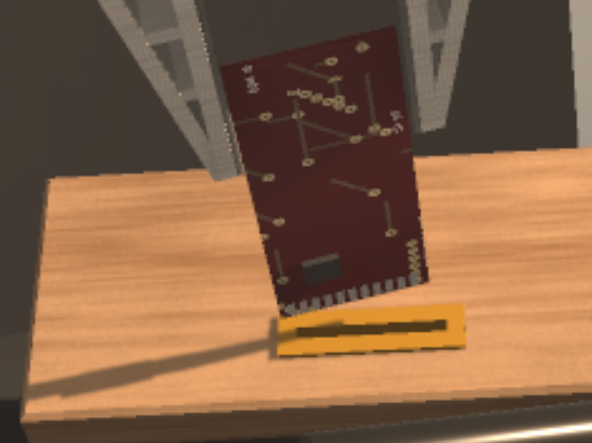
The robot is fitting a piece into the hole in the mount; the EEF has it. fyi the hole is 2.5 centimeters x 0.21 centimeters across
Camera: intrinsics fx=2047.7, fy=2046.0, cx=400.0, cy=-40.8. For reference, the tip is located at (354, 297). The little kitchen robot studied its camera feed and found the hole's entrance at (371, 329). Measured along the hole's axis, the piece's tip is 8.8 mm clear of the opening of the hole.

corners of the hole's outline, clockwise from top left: (295, 327), (447, 319), (447, 330), (295, 338)
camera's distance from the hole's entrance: 34.1 cm
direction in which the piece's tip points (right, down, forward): [0.08, 0.63, 0.77]
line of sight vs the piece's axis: 30.7 degrees
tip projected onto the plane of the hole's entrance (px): (359, 324)
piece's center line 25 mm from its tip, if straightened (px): (339, 214)

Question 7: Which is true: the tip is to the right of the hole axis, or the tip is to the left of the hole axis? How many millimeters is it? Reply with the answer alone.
2 mm left

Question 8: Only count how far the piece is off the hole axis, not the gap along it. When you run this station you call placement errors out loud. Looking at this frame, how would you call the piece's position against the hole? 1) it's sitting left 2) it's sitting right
1

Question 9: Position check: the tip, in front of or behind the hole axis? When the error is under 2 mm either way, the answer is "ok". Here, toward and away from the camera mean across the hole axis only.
ok

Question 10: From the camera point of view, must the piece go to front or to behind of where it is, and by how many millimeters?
To front, 1 mm

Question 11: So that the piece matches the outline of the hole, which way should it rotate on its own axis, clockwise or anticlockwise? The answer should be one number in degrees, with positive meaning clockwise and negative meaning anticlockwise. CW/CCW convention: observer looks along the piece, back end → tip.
12.3

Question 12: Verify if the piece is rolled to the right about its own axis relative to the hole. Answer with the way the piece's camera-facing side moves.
yes
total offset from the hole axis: 2 mm
